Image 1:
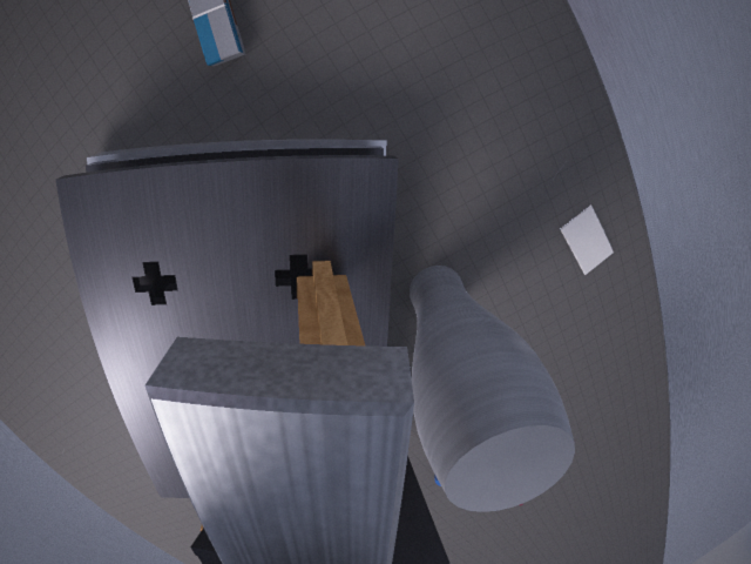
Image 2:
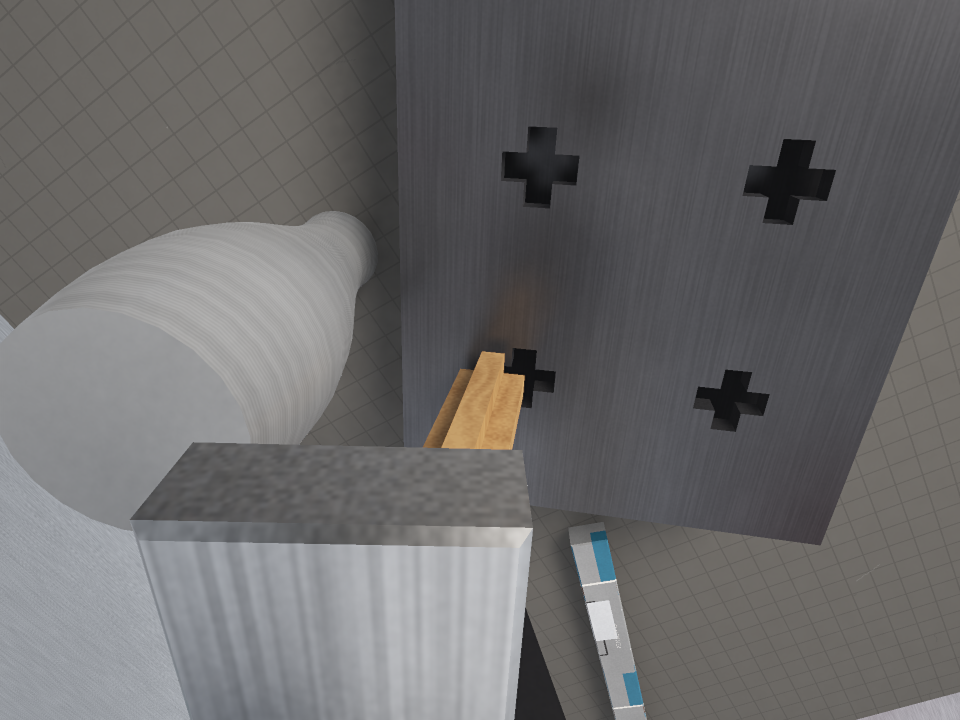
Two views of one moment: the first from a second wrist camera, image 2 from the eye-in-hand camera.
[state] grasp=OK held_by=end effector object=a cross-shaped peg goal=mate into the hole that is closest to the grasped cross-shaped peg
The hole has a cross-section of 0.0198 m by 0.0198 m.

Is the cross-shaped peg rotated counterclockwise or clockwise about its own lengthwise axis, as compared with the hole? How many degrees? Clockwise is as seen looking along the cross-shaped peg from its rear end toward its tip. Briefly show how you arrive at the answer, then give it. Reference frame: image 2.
Across its tip, its midline runs from (463, 378) to (521, 384)
Matched to the hole, that would run from (463, 377) to (521, 384)
So it's rolled about 0°
Answer: 0 degrees
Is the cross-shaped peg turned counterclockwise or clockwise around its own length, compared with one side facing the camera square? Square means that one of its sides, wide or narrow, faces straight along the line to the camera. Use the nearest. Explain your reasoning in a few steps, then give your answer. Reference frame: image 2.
Across its tip, its midline runs from (463, 378) to (521, 384)
Square to the camera, that would run from (464, 371) to (520, 390)
So it's rolled about 14° counterclockwise
Answer: counterclockwise
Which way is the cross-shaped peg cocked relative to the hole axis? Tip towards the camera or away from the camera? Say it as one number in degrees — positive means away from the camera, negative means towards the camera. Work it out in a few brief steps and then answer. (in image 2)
If it were straight, the cross-shaped peg would be seen about 28° from end-on
It's seen about 26° from end-on
Its rear end leans 28 - 26 = 2° towards the camera, so its tip points away from the camera
Answer: 2
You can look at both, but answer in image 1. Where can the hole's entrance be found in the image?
(299, 277)
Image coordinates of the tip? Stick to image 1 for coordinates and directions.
(321, 282)
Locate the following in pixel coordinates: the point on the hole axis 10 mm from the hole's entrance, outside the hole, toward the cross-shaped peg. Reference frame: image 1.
(299, 288)
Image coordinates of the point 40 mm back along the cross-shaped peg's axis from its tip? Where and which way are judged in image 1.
(330, 341)
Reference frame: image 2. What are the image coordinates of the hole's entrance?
(522, 378)
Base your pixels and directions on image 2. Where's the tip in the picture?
(492, 381)
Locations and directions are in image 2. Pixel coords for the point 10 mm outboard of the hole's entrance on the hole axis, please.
(519, 393)
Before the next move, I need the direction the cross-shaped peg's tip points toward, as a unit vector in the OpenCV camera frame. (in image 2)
[0.16, -0.39, 0.91]
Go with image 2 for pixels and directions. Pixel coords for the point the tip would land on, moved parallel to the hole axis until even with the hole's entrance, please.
(494, 374)
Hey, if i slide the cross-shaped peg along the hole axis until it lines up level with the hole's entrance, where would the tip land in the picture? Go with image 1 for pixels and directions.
(320, 277)
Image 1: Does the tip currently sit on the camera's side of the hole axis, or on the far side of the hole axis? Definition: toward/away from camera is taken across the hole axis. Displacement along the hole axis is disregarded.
far side
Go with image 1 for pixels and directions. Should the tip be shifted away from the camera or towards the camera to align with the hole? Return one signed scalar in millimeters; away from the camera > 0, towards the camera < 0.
-1.0
